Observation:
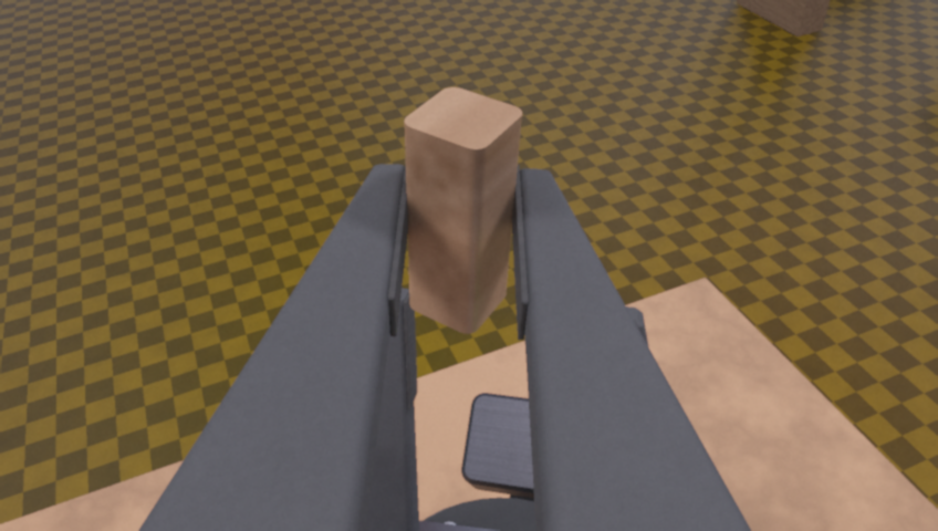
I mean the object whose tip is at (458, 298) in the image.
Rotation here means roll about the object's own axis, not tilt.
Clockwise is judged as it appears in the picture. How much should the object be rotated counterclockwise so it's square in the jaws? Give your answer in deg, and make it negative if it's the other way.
31

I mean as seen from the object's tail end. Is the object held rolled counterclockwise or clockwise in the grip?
clockwise

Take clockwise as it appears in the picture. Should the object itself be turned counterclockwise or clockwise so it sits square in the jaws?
counterclockwise

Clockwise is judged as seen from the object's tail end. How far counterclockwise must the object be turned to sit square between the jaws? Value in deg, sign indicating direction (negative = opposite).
31
